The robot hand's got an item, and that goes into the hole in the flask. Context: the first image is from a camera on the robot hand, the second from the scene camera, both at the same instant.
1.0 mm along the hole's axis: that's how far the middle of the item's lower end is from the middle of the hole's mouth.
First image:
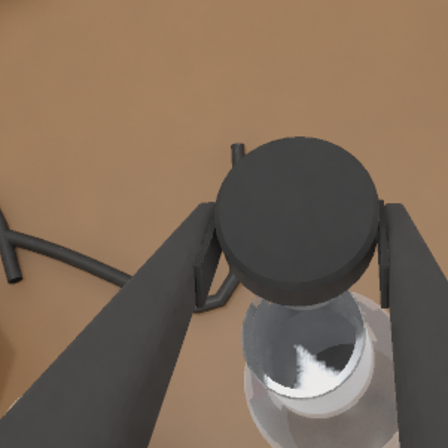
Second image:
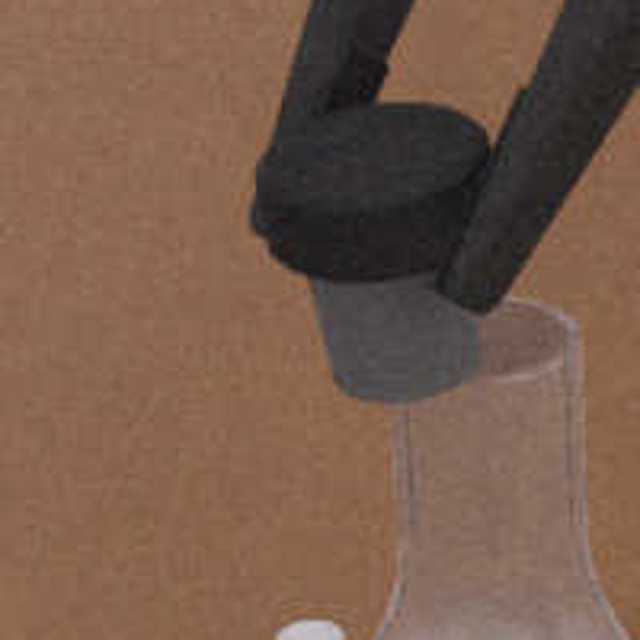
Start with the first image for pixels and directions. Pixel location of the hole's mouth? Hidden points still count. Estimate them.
[303, 333]
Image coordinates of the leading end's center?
[305, 264]
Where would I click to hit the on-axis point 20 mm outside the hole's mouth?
[289, 311]
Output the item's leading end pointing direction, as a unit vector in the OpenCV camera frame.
[0.01, 0.52, 0.86]
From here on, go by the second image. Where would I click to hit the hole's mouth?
[483, 336]
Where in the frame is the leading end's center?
[407, 366]
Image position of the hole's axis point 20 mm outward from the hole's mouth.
[476, 182]
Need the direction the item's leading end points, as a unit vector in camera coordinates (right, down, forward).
[0.13, 0.83, 0.55]
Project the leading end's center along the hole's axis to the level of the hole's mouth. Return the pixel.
[407, 373]
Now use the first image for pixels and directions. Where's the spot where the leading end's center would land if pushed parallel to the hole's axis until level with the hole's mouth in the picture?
[305, 265]
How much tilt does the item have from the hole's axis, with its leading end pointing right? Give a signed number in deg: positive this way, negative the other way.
-3
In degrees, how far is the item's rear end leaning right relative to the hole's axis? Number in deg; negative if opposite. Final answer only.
3
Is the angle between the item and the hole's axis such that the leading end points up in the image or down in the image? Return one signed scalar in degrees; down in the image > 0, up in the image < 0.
5
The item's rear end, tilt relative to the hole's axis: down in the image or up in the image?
Up
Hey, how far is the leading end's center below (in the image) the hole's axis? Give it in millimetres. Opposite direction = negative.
-13
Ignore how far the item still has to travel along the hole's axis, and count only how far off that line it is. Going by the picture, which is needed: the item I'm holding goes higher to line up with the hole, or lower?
lower
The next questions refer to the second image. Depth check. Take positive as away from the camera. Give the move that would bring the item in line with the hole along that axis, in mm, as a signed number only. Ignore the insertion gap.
+9
